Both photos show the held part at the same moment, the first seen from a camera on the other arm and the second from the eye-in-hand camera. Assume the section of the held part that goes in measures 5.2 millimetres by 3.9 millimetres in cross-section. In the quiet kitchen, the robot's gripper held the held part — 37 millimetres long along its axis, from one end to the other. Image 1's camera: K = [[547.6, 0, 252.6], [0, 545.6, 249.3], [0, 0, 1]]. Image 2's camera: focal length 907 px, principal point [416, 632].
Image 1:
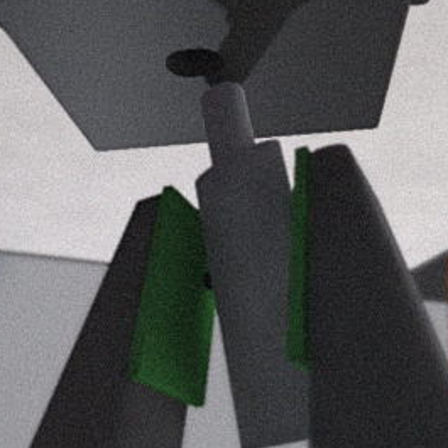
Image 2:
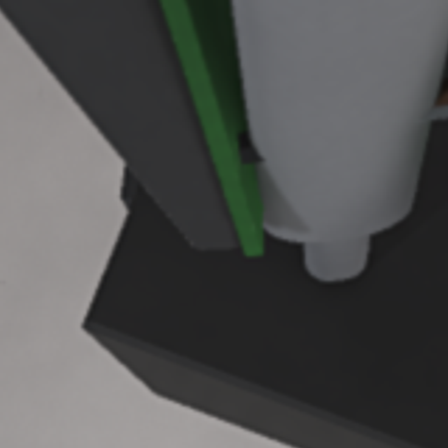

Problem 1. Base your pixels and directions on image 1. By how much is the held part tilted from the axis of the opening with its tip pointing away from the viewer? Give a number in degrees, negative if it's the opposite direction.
2
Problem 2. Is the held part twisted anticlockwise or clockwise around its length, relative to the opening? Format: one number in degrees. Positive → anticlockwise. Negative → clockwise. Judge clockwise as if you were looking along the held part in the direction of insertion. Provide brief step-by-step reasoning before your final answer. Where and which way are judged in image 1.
Across its tip, its midline runs from [204, 106] to [239, 83]
Matched to the opening, that would run from [198, 100] to [244, 90]
So it's rolled about 33° anticlockwise
Final answer: 33
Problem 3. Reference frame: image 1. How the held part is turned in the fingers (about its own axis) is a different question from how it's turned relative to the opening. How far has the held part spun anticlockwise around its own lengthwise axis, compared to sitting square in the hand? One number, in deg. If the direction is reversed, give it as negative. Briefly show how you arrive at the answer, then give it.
Across its tip, its midline runs from [204, 106] to [239, 83]
Square in the fingers, that would run from [202, 105] to [241, 85]
So it's rolled about 9° anticlockwise
Final answer: 9
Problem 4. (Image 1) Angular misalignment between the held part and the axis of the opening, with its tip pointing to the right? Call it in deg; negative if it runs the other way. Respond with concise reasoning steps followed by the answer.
Tip at [221, 95]
30 mm back along its center line: [277, 368]
If it were straight, that would be at [230, 375]
The difference has a component of 46.3 px to the right
At about 10.86 px/mm, that's 46.3 / 10.86 = 4.3 mm
Its tail end leans asin(4.3 / 30) = 8° that way, so its tip points to the left
Final answer: -8
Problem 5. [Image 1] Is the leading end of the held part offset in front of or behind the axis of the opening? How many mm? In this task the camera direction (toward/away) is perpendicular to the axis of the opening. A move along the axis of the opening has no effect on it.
4.0 mm behind
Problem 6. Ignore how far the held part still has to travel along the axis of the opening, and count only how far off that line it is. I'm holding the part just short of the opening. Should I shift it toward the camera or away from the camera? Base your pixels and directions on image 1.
I should shift it toward the camera.
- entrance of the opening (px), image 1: [194, 63]
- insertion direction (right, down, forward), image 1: [-0.05, -0.95, 0.31]
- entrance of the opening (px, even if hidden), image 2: [332, 208]
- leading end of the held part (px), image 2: [335, 257]
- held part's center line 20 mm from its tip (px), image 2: [342, 129]
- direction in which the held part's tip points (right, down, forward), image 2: [-0.11, -0.01, 0.99]
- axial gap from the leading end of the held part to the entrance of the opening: 1.1 mm
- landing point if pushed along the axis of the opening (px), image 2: [337, 263]
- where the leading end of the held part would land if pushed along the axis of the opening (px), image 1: [221, 86]
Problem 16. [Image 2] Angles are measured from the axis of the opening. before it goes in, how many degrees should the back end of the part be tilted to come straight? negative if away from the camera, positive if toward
-4°
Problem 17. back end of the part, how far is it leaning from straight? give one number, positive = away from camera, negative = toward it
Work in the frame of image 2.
-4°
